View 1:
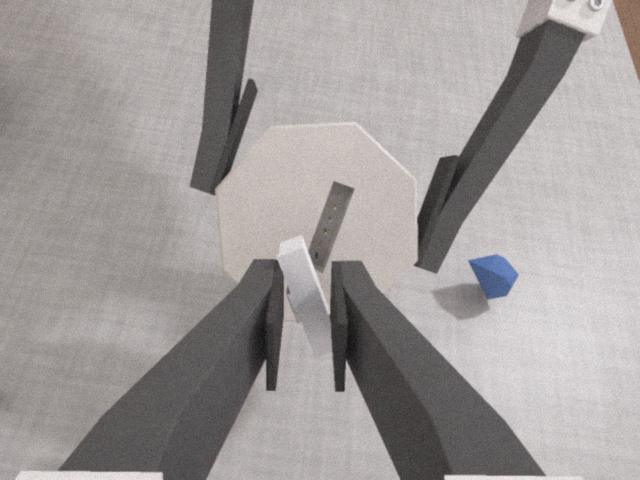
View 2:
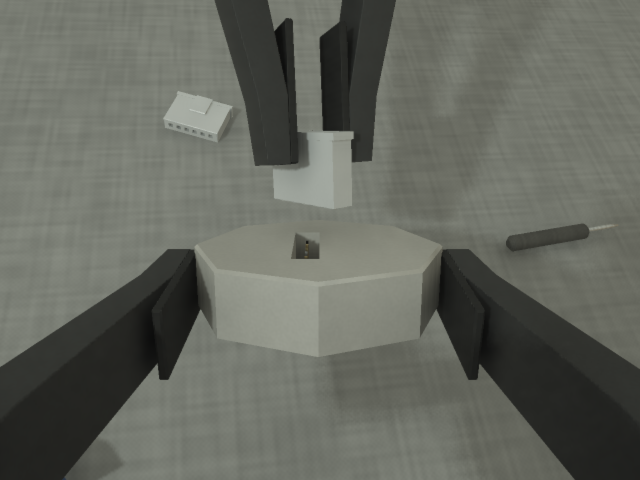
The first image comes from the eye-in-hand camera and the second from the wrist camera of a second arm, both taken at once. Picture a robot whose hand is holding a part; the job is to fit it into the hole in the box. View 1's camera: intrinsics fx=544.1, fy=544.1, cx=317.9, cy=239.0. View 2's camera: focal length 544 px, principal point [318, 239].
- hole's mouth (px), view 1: [328, 227]
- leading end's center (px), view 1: [307, 282]
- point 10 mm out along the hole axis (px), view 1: [329, 233]
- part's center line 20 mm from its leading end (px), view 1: [309, 303]
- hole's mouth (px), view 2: [306, 244]
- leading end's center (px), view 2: [311, 202]
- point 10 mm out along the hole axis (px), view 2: [306, 207]
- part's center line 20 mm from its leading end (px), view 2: [308, 133]
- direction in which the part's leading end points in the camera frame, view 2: [0.03, 0.97, 0.24]
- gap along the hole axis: 0.85 cm
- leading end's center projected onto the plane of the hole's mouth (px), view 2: [311, 231]
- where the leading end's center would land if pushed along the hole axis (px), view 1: [307, 274]
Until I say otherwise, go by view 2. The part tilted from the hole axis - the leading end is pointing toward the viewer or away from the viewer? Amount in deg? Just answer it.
0 deg
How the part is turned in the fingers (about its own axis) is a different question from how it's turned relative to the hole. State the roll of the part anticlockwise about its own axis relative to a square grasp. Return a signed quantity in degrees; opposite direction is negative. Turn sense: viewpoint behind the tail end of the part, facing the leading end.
21
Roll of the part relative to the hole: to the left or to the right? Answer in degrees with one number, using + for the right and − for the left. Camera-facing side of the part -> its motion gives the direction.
39
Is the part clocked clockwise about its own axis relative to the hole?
no
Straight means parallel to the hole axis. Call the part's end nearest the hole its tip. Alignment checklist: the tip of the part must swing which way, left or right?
left
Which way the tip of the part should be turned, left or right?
It should be turned to the left.
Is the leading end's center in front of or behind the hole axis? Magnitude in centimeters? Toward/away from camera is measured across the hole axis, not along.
behind, 1.63 cm
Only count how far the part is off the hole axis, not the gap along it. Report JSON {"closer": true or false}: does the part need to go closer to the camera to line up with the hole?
{"closer": true}
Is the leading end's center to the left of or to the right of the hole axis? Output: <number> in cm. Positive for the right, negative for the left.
0.14
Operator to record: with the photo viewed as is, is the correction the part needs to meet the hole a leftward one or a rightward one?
Leftward
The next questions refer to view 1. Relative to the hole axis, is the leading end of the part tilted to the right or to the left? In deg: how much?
left, 2 deg
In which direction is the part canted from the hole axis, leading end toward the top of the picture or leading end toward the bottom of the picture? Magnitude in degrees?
up, 1 deg
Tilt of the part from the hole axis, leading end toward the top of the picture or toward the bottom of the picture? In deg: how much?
up, 1 deg
